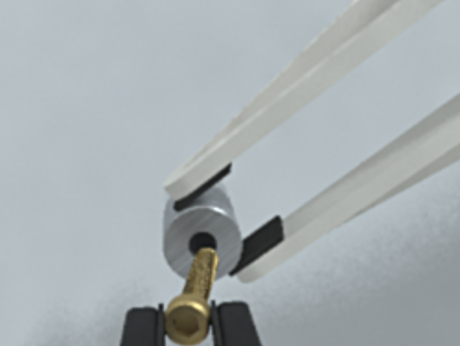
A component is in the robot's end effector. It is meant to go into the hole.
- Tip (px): (206, 259)
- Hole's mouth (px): (202, 245)
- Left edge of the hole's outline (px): (188, 247)
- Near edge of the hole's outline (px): (200, 231)
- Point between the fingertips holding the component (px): (187, 318)
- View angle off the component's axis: 17 degrees
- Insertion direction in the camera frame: [-0.02, -0.36, 0.93]
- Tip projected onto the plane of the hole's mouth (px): (205, 251)
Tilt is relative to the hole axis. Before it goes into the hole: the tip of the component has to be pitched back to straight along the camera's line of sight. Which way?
Toward the lens
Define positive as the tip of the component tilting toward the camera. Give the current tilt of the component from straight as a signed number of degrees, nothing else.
-2
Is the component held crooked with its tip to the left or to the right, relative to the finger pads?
Right
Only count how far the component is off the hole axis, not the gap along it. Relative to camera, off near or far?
Far
